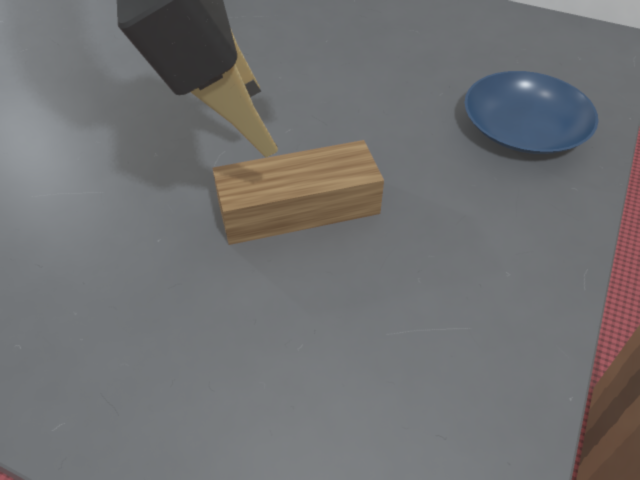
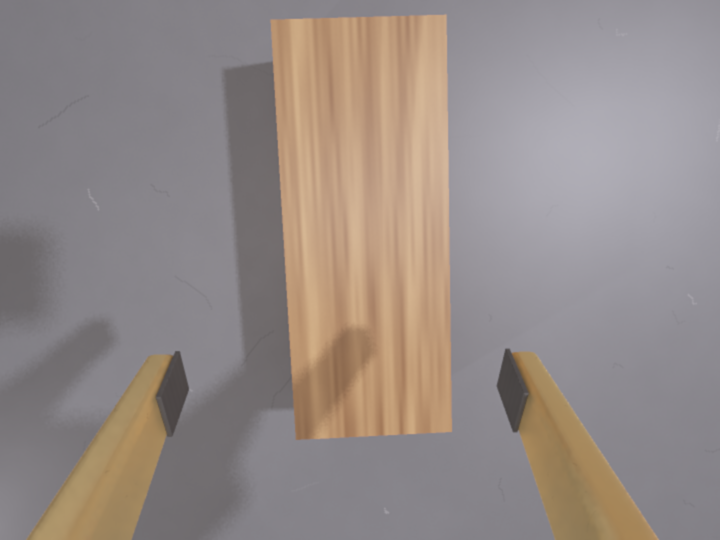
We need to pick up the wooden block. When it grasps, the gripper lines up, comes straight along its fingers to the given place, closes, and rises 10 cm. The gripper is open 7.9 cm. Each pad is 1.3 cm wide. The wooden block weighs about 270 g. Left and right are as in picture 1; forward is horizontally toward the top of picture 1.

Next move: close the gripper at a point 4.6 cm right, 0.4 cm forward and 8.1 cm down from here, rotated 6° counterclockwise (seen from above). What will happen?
It's held firmly, and lifts cleanly.
